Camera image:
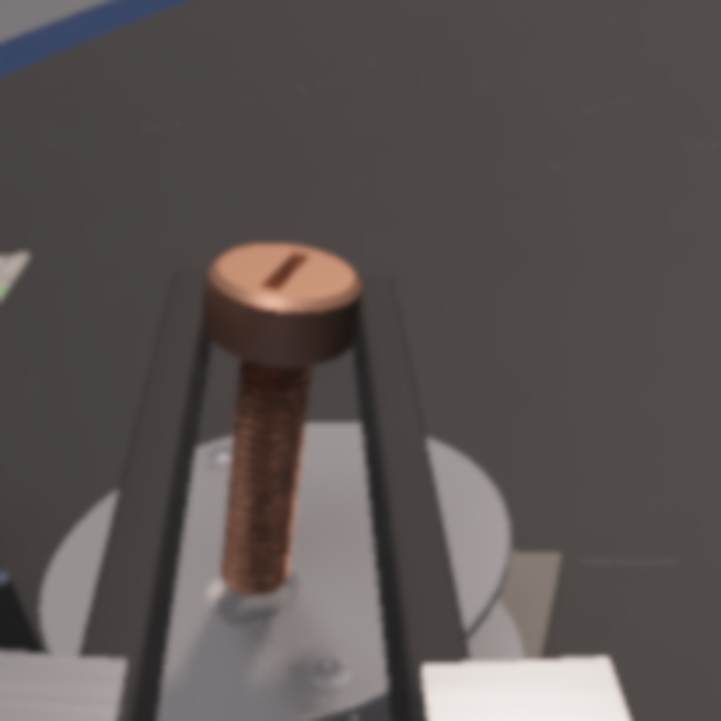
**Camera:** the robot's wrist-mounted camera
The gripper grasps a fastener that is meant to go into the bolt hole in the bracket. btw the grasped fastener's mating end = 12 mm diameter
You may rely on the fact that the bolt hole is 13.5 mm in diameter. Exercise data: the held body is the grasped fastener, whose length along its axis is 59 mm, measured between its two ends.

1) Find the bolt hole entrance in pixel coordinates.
x=252, y=592
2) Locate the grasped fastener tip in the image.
x=253, y=577
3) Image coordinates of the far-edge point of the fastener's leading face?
x=248, y=557
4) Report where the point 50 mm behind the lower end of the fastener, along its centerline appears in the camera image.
x=280, y=322
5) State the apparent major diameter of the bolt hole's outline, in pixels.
76 px
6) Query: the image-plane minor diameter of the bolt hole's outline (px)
47 px
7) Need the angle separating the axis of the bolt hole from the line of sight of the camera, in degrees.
51°
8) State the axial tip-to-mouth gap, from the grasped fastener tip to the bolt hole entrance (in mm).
2.7 mm
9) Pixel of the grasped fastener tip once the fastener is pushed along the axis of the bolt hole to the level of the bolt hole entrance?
x=257, y=588
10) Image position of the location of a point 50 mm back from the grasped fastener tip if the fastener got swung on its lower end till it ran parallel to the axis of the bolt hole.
x=185, y=328
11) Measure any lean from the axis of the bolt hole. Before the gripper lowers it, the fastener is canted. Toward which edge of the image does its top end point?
Right
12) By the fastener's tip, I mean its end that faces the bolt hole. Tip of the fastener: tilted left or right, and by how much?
Left by 17°
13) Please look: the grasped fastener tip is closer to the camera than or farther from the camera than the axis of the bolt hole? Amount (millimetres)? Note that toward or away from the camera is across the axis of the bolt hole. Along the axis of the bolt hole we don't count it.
farther, 0.7 mm
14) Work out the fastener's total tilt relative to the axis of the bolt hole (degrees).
17°
